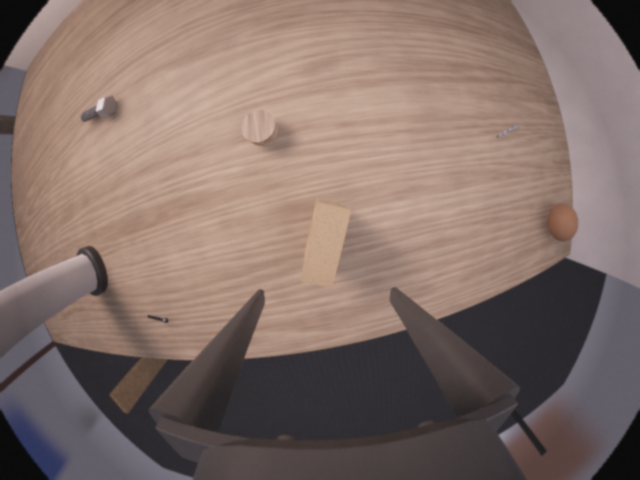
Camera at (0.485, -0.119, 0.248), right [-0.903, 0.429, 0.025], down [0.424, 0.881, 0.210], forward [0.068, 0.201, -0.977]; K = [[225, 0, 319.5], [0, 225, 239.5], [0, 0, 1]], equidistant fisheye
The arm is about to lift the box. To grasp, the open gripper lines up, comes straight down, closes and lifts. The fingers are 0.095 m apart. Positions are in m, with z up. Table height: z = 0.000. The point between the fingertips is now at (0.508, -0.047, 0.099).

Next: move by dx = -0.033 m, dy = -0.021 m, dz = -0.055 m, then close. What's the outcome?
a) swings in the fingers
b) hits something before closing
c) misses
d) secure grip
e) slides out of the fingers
d
